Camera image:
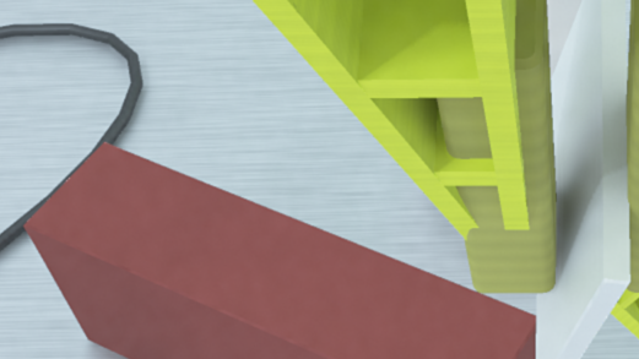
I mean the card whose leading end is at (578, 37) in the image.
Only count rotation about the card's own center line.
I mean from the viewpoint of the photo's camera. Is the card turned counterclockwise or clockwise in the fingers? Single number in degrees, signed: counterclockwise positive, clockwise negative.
-15
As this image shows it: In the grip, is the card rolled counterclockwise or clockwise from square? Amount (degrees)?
clockwise, 15°
